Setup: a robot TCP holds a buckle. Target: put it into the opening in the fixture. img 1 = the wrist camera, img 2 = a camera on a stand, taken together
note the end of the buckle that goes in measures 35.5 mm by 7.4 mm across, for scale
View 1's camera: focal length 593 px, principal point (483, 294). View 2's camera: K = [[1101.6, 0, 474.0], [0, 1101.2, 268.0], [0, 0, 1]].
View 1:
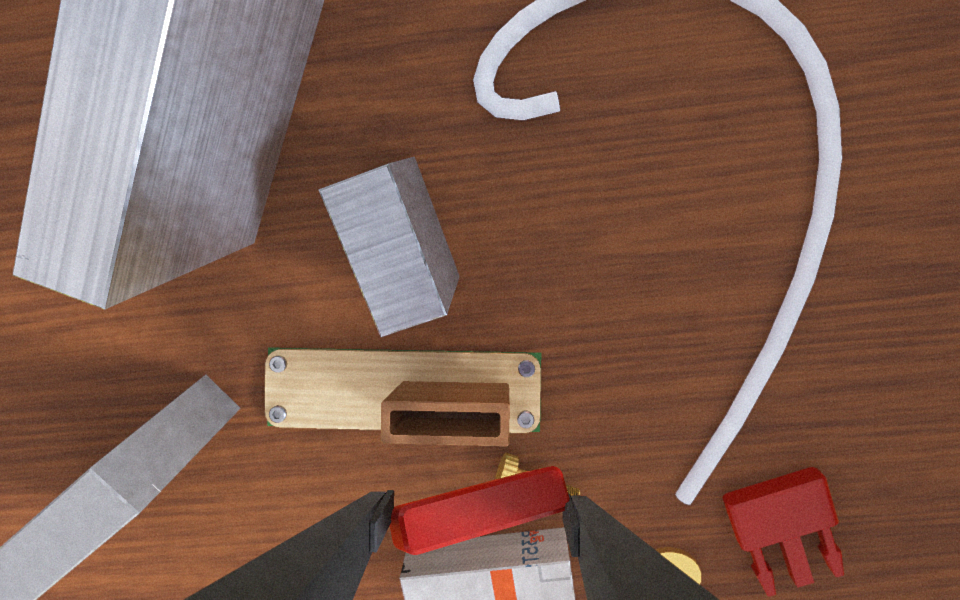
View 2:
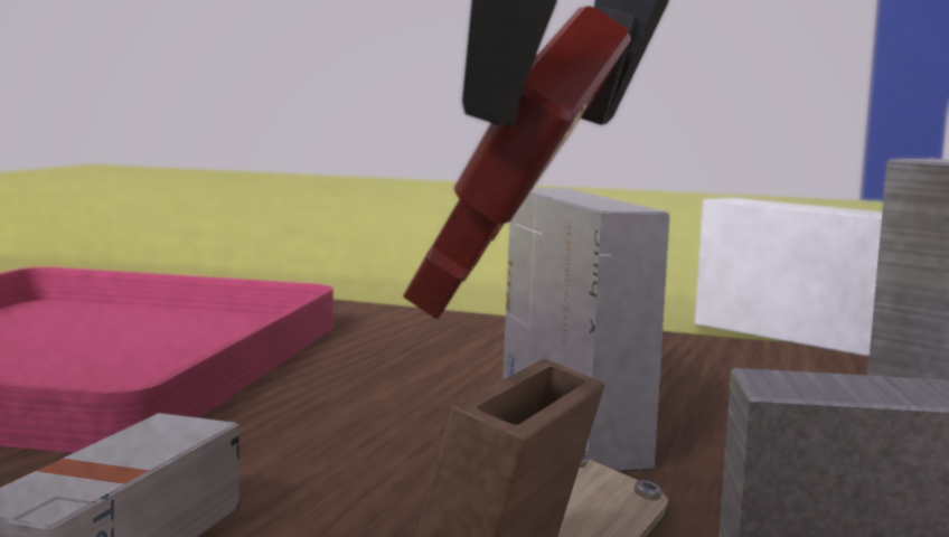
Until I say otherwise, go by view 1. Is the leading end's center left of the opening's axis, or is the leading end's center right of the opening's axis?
right
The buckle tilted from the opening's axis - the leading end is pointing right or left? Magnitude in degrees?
left, 9°
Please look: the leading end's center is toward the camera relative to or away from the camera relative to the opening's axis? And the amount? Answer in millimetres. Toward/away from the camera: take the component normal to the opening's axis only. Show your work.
View 1: leading end at (446, 509), opening at (444, 423)
View 2: leading end at (453, 263), opening at (535, 393)
Let g be the gap along the axis, d the offset away from view 1's camera, and s the offset to the right in view 1
s ≈ 8.8 mm
In view 1 it looks 22.6 mm out along the axis: 0.25 g + 0.96 d - 0.08 s = 22.6
In view 2 it looks 18.3 mm out along the axis: 0.94 g + 0.19 d - 0.27 s = 18.3
Solving: g = 18.0 mm, d = 19.6 mm
Final answer: away, 19.6 mm
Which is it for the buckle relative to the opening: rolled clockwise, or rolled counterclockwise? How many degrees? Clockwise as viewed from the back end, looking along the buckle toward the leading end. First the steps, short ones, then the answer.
Across its leading end, its midline runs from (443, 497) to (449, 522)
Matched to the opening, that would run from (446, 496) to (446, 523)
So it's rolled about 13° counterclockwise
Final answer: counterclockwise, 13°
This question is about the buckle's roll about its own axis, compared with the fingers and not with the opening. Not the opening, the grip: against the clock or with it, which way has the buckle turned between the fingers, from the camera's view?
against
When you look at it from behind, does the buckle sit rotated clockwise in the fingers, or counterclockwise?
counterclockwise
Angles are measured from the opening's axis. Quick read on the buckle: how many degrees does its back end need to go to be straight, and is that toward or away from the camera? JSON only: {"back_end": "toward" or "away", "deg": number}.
{"back_end": "away", "deg": 26}
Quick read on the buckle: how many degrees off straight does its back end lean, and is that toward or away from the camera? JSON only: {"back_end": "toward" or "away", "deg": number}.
{"back_end": "toward", "deg": 26}
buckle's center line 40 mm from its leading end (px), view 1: (479, 508)
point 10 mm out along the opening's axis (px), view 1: (441, 431)
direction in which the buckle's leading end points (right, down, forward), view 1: [-0.25, 0.34, 0.91]
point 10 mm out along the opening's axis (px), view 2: (550, 342)
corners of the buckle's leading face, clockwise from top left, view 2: (466, 212), (498, 233), (437, 320), (401, 296)
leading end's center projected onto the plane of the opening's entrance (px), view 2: (428, 354)
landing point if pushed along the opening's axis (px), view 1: (452, 488)
